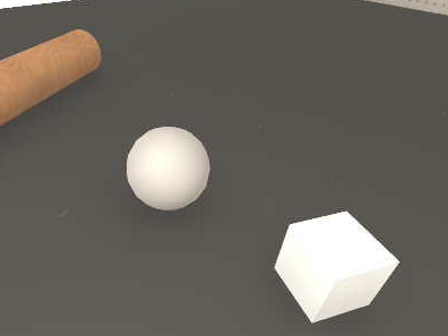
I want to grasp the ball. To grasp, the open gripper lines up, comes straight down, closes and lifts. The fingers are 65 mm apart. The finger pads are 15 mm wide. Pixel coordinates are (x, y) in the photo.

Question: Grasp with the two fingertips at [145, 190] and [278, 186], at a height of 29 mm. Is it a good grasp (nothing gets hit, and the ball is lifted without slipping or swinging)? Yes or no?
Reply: No
